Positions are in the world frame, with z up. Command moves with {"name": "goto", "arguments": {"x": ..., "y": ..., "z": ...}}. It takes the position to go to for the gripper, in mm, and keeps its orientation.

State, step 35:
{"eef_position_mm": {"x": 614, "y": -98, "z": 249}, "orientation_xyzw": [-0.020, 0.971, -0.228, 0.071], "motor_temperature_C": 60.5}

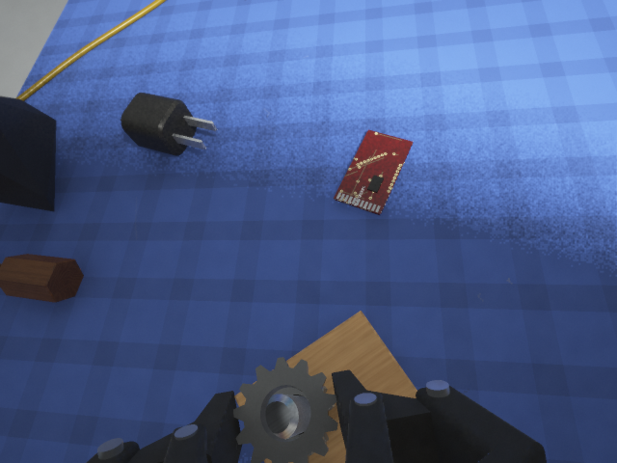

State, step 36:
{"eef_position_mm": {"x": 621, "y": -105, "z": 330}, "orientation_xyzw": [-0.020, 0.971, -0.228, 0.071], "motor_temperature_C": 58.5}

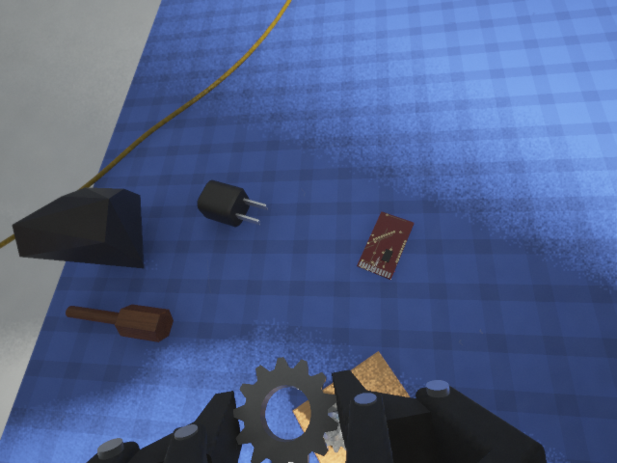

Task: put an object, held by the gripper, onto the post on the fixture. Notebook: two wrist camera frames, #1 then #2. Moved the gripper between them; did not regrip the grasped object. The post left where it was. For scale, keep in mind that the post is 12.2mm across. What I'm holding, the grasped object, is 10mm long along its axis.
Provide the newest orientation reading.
[-0.020, 0.971, -0.228, 0.071]
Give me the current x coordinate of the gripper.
621
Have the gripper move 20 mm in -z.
{"name": "goto", "arguments": {"x": 621, "y": -105, "z": 310}}
